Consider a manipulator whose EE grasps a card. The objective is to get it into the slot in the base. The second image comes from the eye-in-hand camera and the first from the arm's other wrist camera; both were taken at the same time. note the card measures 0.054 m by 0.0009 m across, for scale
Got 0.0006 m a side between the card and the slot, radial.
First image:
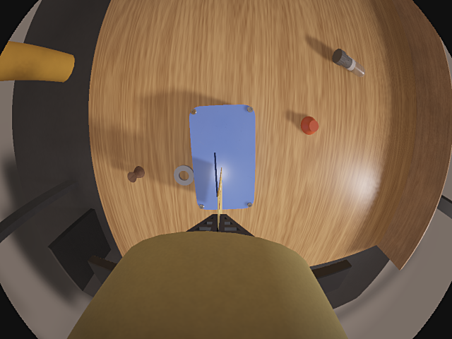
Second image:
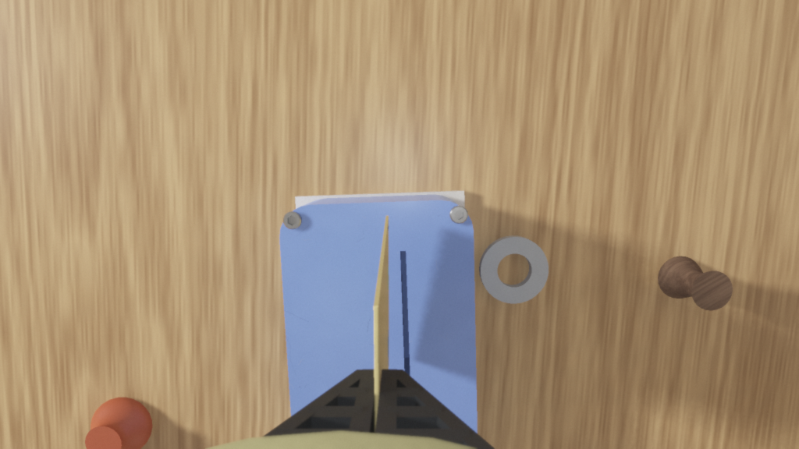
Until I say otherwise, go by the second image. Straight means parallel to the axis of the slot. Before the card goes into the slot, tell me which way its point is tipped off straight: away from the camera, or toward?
Toward

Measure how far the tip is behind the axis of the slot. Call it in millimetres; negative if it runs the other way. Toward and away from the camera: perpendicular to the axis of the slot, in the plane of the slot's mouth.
-15

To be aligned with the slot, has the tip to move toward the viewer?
no

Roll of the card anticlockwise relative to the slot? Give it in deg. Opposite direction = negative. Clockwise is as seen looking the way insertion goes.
-2

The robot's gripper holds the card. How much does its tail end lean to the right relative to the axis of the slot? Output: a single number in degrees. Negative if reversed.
1
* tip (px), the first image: (221, 190)
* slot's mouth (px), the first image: (216, 175)
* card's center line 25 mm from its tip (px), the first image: (221, 198)
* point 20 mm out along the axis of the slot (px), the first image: (215, 182)
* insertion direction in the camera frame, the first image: [-0.01, -0.30, 0.95]
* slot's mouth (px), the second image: (405, 322)
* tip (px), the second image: (387, 288)
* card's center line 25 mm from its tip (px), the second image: (385, 315)
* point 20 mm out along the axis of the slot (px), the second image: (405, 340)
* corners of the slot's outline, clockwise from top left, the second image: (400, 251), (405, 251), (410, 390), (405, 391)
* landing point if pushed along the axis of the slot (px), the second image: (388, 283)
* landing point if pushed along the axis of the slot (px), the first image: (221, 187)

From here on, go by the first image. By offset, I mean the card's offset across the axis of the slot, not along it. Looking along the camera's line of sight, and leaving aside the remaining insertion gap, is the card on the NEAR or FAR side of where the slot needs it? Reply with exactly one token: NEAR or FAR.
FAR

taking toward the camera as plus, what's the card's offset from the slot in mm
-14 mm

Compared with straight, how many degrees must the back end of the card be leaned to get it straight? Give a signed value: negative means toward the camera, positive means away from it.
+5°
